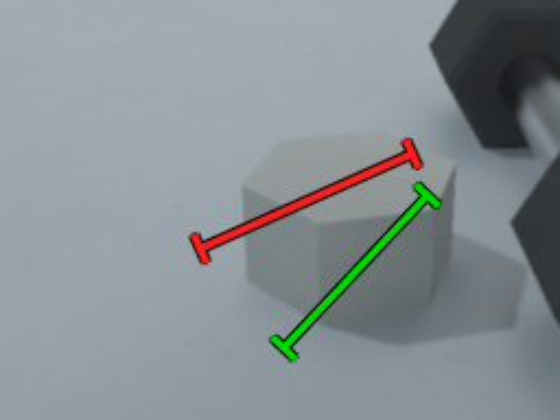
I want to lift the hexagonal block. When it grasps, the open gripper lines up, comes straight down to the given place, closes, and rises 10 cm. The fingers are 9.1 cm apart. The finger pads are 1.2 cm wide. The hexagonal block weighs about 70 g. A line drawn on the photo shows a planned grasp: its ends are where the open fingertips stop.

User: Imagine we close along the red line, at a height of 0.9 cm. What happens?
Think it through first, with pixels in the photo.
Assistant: Open fingertips: (200, 248) and (412, 153)
Way in: clear.
The fingers overlap it by 2.1 cm from their tips.
They meet a corner or a slope.
That's too steep for friction to hold.
Answer: It slips out as the fingers close.
